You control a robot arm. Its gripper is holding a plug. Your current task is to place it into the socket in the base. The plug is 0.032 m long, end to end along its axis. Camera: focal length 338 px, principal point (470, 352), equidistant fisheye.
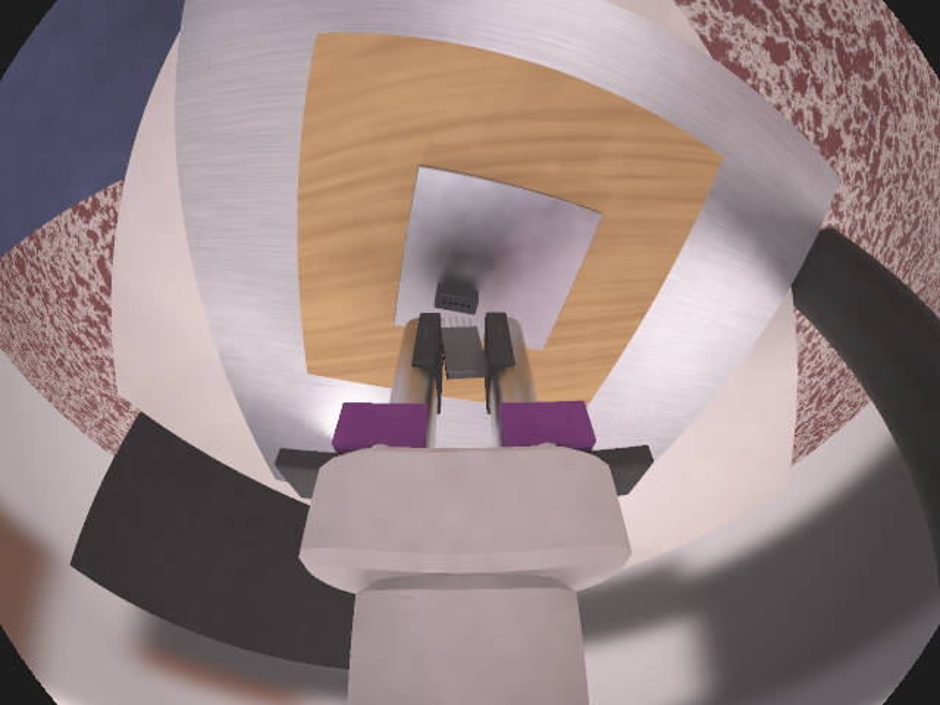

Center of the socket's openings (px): (456, 304)
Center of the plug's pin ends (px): (456, 318)
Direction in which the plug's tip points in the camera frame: [-0.15, -0.67, 0.73]
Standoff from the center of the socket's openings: 7.4 mm
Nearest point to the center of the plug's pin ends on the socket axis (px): (456, 314)
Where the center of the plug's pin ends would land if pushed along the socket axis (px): (456, 307)
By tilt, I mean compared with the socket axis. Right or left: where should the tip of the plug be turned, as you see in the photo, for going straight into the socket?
right
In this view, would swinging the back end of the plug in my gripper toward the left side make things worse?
No
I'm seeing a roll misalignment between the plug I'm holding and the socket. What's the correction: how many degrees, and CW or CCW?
9.2° CW
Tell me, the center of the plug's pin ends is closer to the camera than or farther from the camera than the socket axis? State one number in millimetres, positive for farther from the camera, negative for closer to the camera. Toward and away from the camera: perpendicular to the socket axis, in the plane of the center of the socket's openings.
1.7
